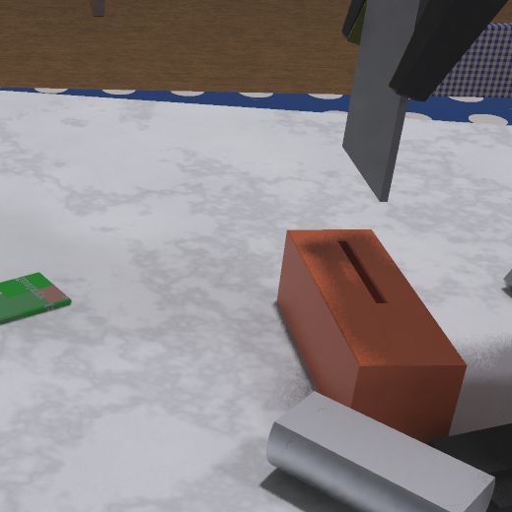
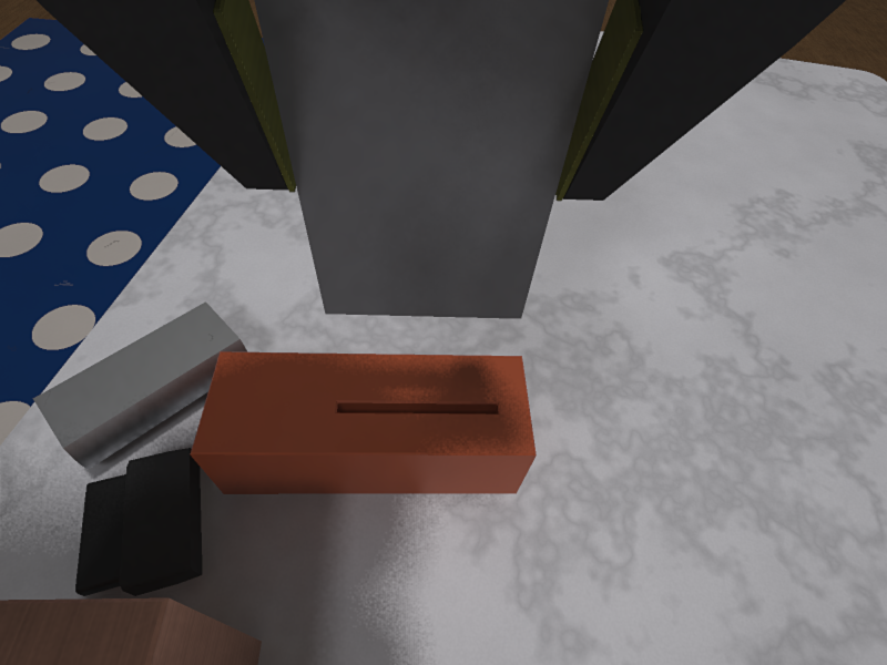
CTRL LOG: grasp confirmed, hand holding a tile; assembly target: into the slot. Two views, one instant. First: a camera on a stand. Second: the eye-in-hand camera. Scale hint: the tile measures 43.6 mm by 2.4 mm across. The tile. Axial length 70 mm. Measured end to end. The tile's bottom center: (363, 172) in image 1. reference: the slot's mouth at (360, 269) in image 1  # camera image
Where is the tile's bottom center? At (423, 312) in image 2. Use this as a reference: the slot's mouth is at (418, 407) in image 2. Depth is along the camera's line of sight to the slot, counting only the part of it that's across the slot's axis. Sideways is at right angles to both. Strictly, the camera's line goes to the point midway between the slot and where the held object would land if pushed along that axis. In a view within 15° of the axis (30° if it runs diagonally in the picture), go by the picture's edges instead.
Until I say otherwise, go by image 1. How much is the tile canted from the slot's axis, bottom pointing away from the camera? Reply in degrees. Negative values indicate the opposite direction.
+1

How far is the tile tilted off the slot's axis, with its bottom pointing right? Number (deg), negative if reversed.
0

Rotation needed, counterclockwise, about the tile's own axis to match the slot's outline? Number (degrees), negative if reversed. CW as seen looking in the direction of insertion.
+1

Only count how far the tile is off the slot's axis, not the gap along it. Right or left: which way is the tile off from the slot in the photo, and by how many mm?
Left, 4.7 mm
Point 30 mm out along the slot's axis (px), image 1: (376, 188)
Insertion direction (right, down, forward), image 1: [0.00, 0.86, 0.50]
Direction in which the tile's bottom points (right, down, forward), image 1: [0.00, 0.86, 0.52]
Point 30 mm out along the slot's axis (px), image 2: (421, 344)
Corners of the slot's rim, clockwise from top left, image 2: (337, 401), (497, 403), (498, 412), (336, 411)
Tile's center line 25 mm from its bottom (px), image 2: (426, 227)
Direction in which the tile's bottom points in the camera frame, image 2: [-0.04, 0.60, 0.80]
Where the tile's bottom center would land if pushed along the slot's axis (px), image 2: (419, 391)
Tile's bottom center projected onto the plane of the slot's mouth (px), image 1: (345, 268)
